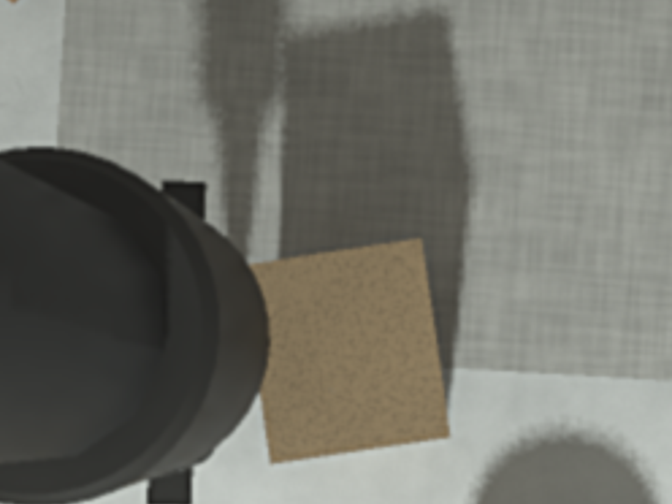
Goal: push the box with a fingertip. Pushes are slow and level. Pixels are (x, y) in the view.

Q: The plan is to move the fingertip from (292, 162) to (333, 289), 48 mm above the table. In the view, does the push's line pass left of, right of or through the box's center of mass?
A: Through it

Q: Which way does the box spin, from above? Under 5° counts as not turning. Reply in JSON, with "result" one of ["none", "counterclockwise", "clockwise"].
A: {"result": "none"}
